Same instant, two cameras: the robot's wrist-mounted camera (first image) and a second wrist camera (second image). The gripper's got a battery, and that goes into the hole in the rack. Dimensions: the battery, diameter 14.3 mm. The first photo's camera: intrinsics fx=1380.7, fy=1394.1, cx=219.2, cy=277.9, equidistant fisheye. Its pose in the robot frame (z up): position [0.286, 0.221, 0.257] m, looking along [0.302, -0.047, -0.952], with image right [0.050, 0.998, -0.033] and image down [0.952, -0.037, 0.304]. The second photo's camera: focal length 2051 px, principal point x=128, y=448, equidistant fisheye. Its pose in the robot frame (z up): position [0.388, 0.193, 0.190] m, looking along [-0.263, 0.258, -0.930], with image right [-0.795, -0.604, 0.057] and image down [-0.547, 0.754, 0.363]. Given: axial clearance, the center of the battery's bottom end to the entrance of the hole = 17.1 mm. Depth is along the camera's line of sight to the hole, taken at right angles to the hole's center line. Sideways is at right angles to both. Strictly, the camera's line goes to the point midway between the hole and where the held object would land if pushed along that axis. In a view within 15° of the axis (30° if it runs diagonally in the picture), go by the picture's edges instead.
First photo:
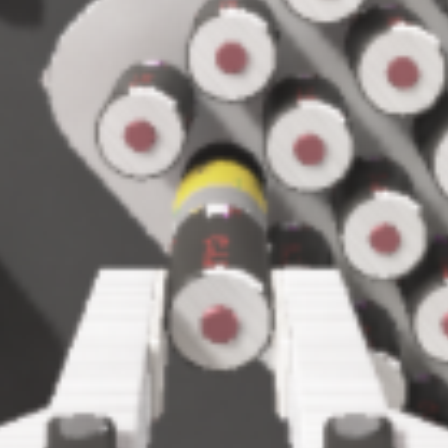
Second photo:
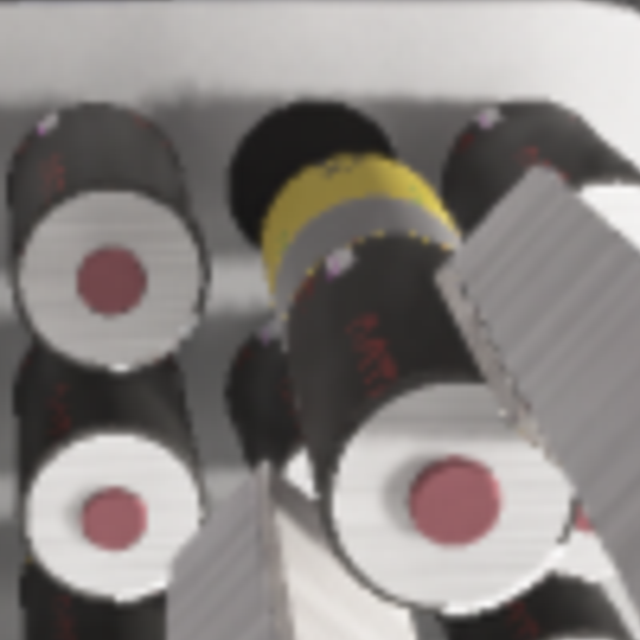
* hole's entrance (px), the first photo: x=223, y=183
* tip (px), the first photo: x=219, y=204
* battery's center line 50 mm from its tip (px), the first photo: x=219, y=322
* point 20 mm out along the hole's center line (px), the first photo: x=219, y=213
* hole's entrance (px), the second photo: x=314, y=185
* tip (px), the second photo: x=355, y=245
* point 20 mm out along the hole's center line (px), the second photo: x=352, y=250
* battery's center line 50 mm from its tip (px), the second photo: x=453, y=497
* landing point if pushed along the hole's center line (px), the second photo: x=322, y=190
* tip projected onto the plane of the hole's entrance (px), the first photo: x=222, y=178
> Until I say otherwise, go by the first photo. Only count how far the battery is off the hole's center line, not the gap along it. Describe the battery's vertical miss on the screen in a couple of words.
Too far up
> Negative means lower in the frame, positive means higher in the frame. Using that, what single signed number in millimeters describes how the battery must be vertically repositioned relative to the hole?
-0.8 mm
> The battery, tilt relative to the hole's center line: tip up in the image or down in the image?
up
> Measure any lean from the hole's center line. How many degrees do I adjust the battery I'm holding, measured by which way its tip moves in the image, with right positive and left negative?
2°
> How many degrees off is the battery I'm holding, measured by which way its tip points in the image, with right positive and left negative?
-2°
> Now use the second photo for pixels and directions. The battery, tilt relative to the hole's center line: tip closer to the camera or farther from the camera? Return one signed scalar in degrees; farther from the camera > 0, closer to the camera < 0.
+2
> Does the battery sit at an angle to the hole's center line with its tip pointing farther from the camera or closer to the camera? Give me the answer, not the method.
farther
